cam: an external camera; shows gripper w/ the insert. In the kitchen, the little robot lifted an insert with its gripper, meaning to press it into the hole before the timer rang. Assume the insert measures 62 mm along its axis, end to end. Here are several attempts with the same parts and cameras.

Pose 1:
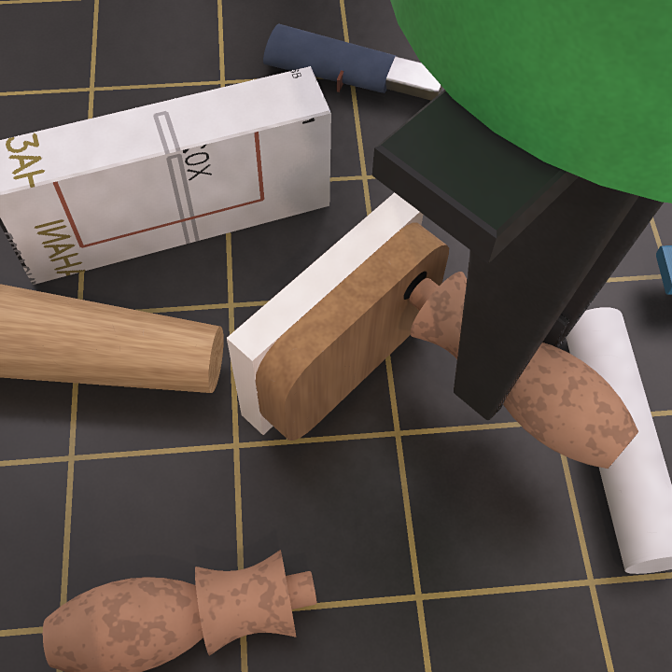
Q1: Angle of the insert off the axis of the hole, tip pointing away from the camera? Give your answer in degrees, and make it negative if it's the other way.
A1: 0
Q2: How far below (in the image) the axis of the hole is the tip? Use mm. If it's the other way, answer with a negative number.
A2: 0.3
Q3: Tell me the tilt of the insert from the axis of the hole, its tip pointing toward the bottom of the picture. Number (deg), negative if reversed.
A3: 0
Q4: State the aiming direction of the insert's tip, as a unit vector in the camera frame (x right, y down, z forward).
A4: [-0.73, -0.61, 0.32]

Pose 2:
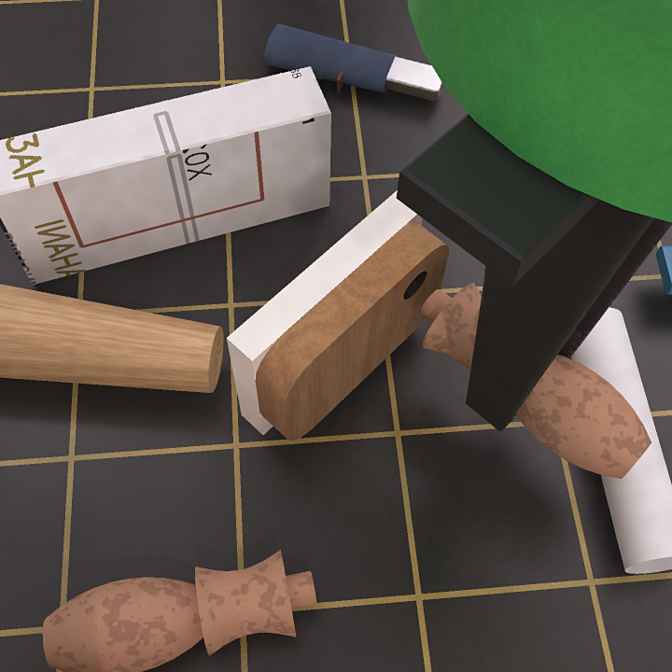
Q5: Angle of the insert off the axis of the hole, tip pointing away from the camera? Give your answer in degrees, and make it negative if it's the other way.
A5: -1
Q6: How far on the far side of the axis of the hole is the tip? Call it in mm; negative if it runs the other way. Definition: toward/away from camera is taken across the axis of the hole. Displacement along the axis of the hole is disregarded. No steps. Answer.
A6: 1.5
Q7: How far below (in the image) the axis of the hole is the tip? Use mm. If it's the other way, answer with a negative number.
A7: 0.8
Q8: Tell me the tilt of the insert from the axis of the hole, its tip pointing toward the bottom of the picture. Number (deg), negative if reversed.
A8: 1
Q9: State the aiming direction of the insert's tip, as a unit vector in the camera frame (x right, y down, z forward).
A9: [-0.74, -0.61, 0.29]
